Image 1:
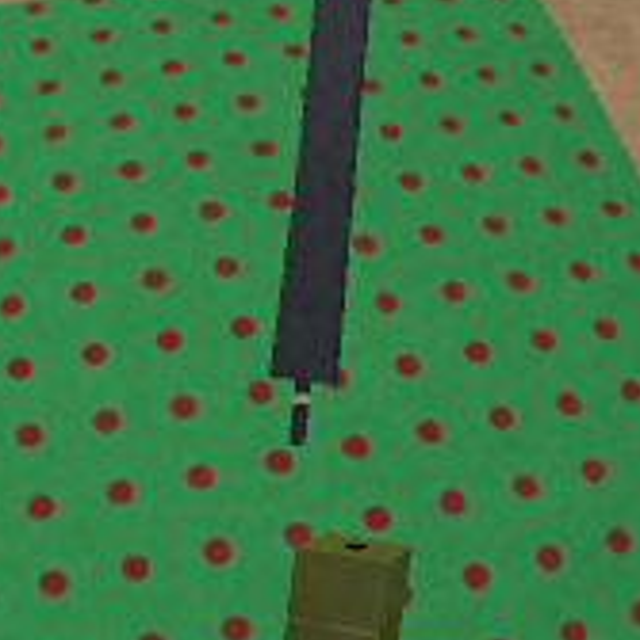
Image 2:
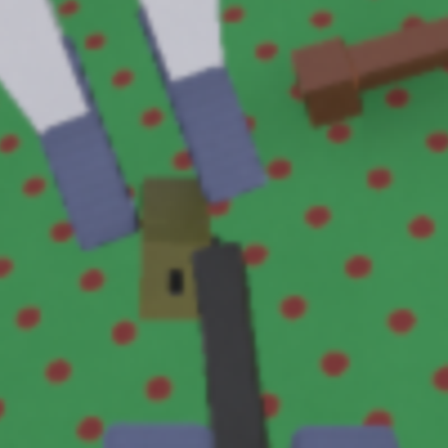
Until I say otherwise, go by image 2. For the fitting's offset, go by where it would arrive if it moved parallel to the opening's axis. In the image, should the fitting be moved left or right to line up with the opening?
Left

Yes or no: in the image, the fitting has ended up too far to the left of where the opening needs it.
No

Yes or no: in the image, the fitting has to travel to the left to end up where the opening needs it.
Yes

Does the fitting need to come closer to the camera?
No.

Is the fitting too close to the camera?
Yes.
